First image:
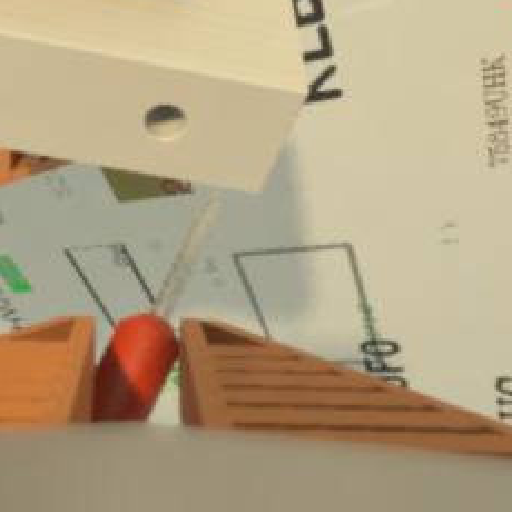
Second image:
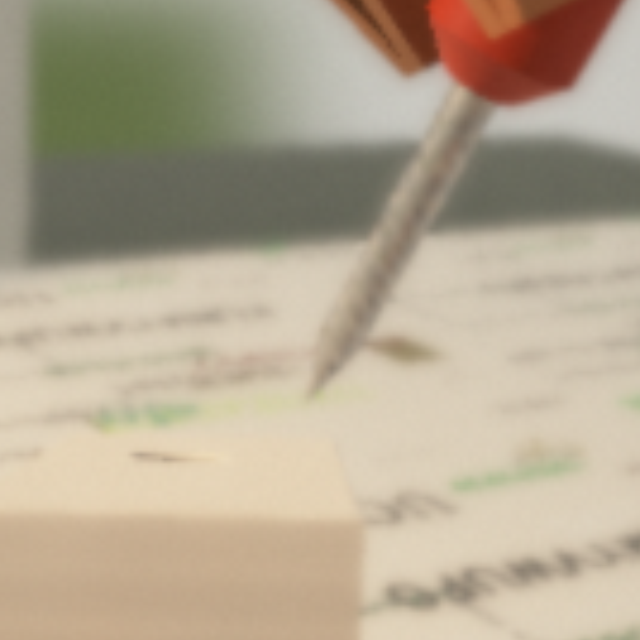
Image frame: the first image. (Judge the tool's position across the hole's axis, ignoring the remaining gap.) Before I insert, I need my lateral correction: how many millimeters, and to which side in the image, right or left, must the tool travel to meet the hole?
6 mm, left

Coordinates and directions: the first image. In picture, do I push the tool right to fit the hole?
No

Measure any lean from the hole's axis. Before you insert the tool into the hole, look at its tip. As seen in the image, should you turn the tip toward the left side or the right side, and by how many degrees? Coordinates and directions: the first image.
The left side, 26.4 degrees

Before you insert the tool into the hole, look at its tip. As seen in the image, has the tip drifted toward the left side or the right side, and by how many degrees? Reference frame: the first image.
The right side, 26.4 degrees

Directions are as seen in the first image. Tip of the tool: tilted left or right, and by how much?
Right by 26.4°

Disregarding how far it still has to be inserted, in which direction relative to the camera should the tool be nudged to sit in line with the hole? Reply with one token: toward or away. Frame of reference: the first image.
toward

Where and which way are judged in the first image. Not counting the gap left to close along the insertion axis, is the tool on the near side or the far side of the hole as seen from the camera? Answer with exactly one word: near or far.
far

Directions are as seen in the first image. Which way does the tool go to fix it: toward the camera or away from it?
Toward the camera, 8 mm.

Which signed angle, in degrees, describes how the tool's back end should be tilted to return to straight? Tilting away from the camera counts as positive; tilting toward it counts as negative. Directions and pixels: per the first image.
-19.8°

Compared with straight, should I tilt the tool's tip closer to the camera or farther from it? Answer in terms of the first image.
Farther from the camera.

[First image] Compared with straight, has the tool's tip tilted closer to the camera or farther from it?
Closer to the camera.
